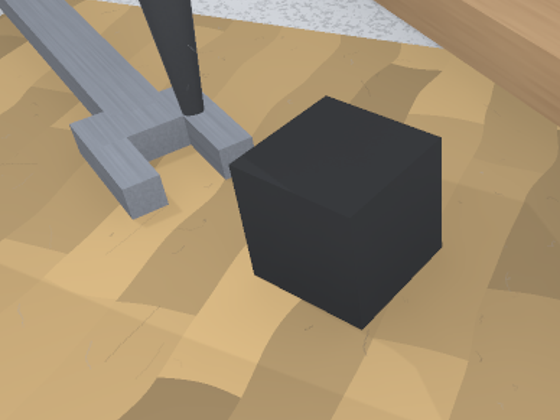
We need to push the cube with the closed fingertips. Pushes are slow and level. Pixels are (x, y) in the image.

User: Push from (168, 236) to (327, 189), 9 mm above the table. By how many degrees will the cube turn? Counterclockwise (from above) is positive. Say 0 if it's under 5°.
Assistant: -15
